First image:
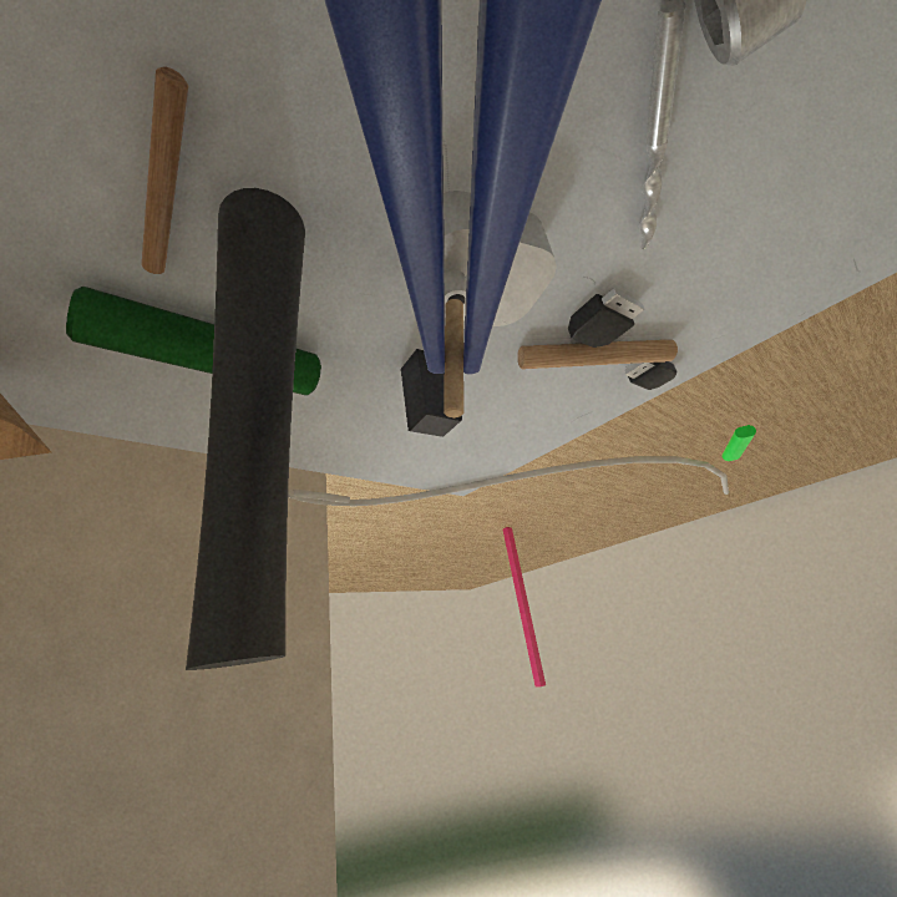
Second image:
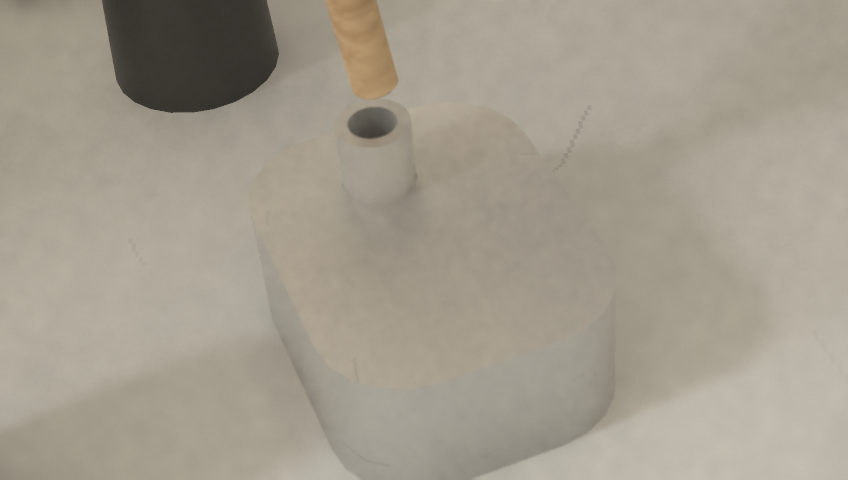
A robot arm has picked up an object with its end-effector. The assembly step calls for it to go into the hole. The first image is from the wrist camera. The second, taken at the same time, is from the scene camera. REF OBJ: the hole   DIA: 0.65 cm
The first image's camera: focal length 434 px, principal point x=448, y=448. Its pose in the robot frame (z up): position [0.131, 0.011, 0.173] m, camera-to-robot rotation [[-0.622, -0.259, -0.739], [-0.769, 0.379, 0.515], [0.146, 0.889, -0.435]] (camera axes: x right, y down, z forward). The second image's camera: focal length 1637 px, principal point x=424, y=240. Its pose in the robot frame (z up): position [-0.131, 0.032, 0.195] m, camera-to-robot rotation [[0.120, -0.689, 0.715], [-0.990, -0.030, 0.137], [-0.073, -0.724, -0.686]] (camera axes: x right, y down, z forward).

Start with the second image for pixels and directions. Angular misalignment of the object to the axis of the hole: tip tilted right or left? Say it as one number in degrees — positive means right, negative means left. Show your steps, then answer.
Tip at x=376, y=88
10 mm back along its center line: x=357, y=23
If it were straight, that would be at x=368, y=25
The difference has a component of 11.0 px left
At about 7.98 px/mm, that's 11.0 / 7.98 = 1.4 mm
Its tail end leans asin(1.4 / 10) = 8° that way, so its tip points right
Final answer: 8
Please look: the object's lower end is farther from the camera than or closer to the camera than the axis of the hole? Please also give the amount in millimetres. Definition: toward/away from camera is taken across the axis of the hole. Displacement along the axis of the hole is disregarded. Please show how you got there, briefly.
The second image: tip at x=376, y=88, hole at x=372, y=122
The first image: tip at x=454, y=304, hole at x=456, y=301
Let g be the gap along the axis, d the offset away from the second image's camera, and s the offset to the right in the second image
s ≈ 1.0 mm
In the second image it looks 4.4 mm out along the axis: 0.78 g + 0.63 d = 4.4
In the first image it looks 0.8 mm out along the axis: 0.72 g - 0.52 d - 0.46 s = 0.8
Solving: g = 3.6 mm, d = 2.5 mm
Final answer: Farther, 2.5 mm
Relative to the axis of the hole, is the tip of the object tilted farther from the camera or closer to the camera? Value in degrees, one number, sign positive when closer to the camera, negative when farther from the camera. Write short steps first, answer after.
Tip at x=376, y=88
10 mm back along its center line: x=357, y=23
If it were straight, that would be at x=368, y=25
The difference has a component of 4.1 px farther from the camera
At about 4.69 px/mm, that's 4.1 / 4.69 = 0.9 mm
Its tail end leans asin(0.9 / 10) = 5° that way, so its tip points closer to the camera
Final answer: 5
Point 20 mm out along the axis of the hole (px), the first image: x=465, y=345
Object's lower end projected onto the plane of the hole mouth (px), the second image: x=378, y=109
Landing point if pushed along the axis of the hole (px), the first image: x=452, y=296
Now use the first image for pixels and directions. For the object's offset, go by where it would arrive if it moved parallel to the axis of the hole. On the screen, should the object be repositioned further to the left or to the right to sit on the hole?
It should be repositioned further to the right.
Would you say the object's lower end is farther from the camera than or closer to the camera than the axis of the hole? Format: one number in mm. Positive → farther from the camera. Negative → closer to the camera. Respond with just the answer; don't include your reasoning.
-2.5
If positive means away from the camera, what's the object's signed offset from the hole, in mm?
-2.5 mm
